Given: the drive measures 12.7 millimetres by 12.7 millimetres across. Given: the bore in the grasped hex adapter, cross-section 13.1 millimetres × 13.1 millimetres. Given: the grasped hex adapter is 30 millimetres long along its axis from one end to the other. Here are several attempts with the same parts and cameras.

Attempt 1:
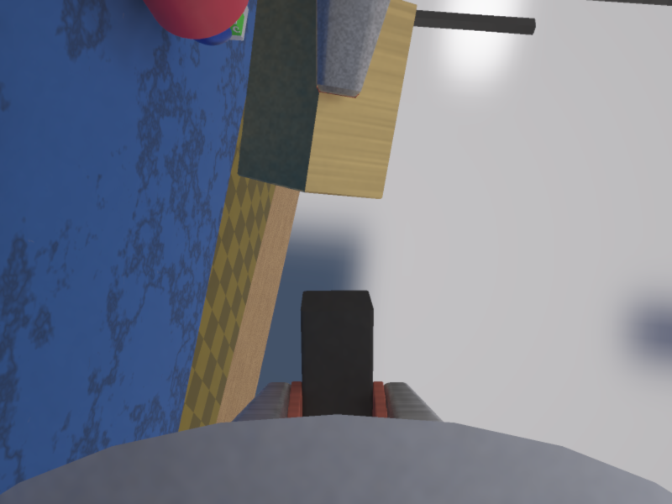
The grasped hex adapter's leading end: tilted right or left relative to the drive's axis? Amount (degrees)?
left, 9°

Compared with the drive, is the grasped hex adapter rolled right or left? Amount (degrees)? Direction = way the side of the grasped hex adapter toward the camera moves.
right, 26°

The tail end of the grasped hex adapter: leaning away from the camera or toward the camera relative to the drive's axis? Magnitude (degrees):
toward, 2°

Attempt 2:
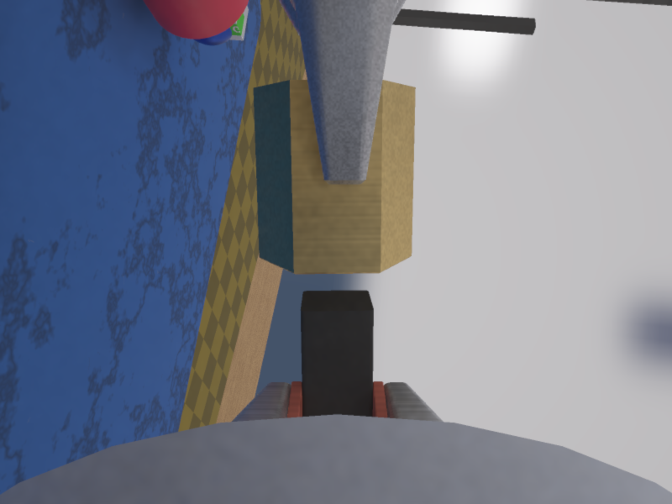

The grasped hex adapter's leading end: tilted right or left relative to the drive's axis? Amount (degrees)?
0°

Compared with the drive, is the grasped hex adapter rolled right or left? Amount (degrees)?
0°

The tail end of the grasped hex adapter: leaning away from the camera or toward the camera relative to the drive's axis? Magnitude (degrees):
0°

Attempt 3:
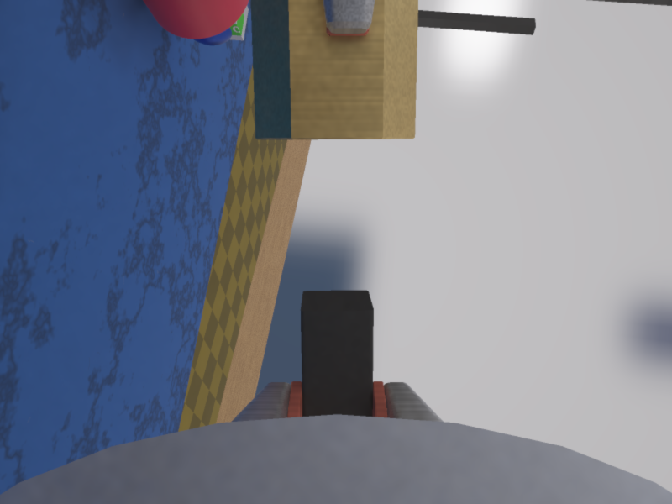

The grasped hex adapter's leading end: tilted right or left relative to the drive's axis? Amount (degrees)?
0°

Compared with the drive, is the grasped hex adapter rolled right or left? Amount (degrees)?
0°

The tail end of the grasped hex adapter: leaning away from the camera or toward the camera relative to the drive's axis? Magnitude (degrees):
0°

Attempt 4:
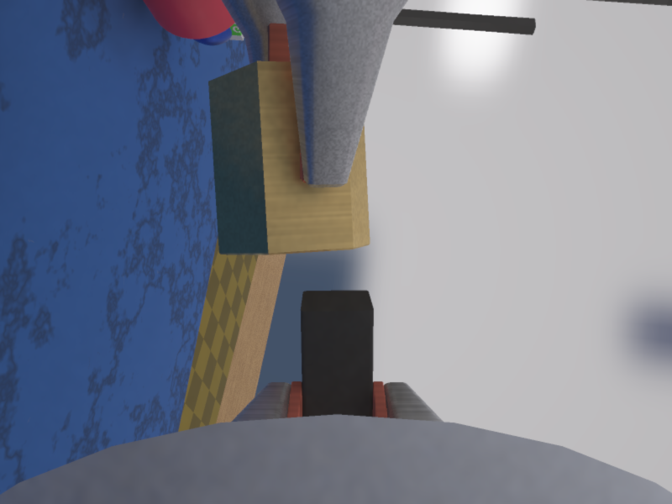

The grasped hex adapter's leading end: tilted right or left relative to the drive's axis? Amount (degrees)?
right, 2°

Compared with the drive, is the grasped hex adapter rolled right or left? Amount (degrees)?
right, 14°

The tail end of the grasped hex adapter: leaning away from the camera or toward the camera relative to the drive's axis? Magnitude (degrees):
away, 9°

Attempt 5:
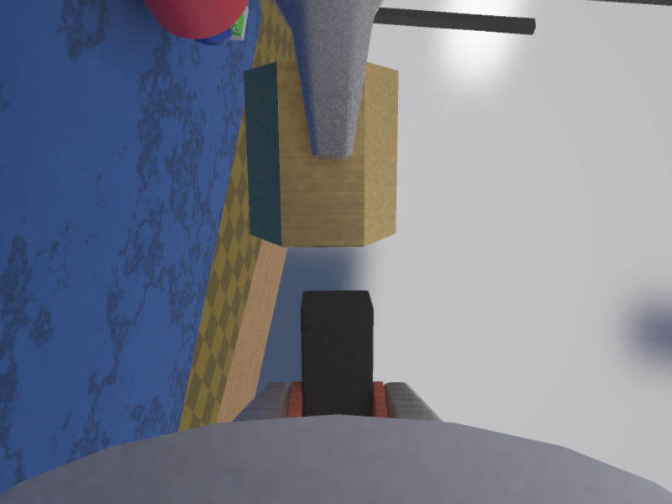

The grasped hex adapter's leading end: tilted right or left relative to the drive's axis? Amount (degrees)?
0°

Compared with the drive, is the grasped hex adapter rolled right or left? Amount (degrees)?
0°

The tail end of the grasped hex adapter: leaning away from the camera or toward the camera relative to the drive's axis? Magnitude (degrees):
0°

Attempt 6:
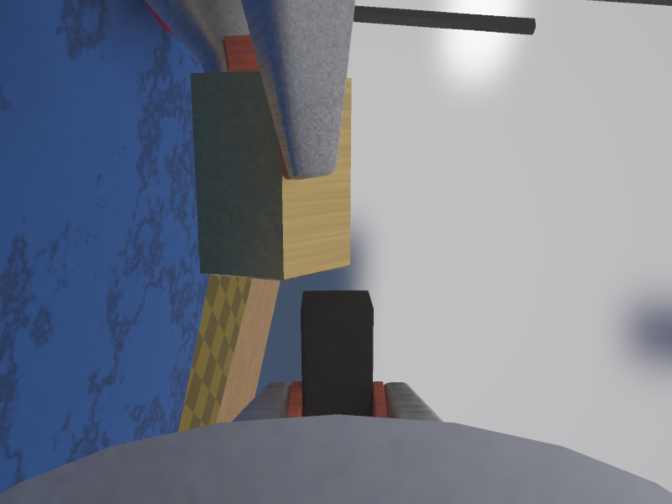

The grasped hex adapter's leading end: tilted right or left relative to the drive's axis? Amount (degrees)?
0°

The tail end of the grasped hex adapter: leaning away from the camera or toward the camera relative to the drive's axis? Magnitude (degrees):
0°

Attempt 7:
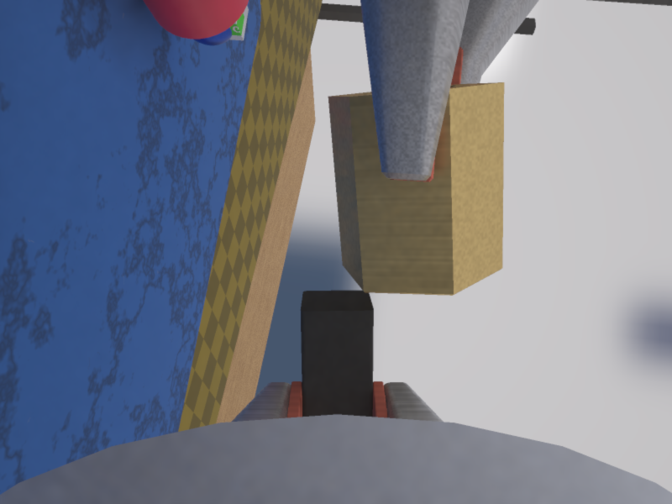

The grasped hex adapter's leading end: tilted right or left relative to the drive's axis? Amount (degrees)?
right, 4°

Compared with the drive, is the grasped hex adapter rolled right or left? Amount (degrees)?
left, 18°

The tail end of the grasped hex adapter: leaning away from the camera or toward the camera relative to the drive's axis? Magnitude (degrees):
toward, 6°

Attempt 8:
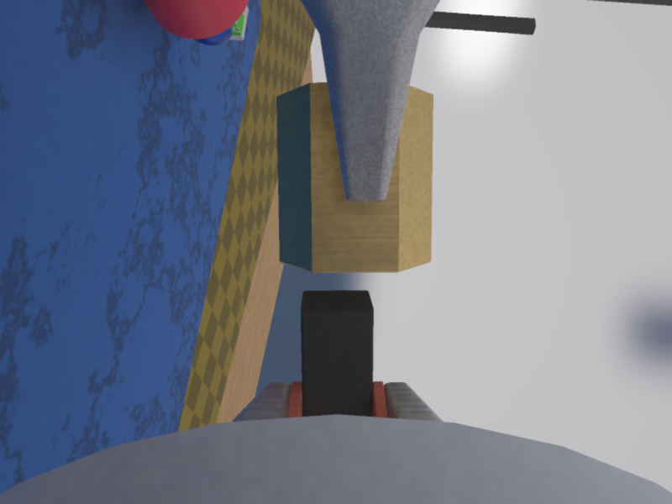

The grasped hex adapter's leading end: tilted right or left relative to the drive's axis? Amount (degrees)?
0°

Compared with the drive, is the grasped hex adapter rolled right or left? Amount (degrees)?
left, 3°

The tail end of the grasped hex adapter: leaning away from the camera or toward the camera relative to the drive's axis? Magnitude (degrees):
away, 5°
